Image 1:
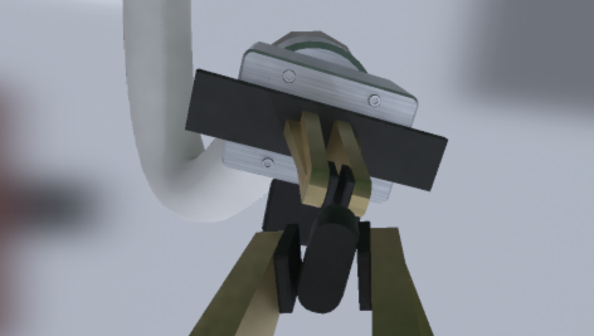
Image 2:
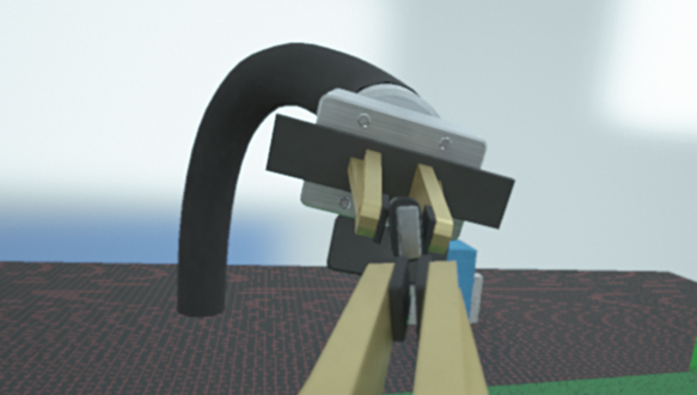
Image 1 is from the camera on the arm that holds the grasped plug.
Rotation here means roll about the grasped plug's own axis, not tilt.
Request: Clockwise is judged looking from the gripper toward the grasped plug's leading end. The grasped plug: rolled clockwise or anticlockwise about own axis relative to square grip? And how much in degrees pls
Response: 18° clockwise
